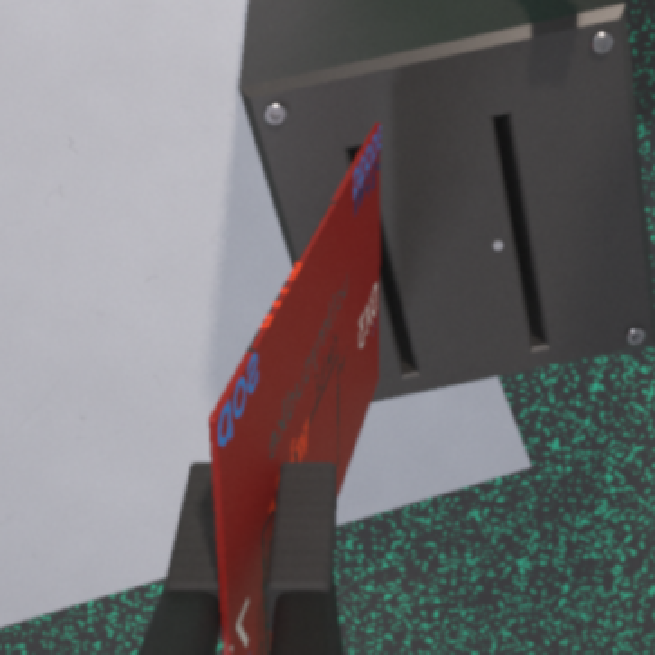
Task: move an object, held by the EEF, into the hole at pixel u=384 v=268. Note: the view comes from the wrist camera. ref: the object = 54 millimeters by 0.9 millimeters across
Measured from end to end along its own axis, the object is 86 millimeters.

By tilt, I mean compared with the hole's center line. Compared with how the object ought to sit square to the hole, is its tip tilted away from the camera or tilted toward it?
Away from the camera
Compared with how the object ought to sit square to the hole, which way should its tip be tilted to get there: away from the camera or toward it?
Toward it
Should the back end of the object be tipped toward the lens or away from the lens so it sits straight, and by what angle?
Away from the lens, 8°
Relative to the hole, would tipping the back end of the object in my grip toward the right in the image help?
Yes
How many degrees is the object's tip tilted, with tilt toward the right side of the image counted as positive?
15°
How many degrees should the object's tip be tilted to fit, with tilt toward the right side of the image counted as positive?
-15°
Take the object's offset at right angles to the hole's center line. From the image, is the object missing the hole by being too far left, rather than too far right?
Yes
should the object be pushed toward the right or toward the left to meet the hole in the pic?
toward the right
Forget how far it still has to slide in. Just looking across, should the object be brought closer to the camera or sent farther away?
farther away
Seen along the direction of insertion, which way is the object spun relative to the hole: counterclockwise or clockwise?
It's spun clockwise.
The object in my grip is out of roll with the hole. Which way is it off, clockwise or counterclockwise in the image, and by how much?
Clockwise, by 12°.
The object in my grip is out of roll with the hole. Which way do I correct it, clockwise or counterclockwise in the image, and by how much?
Counterclockwise, by 12°.
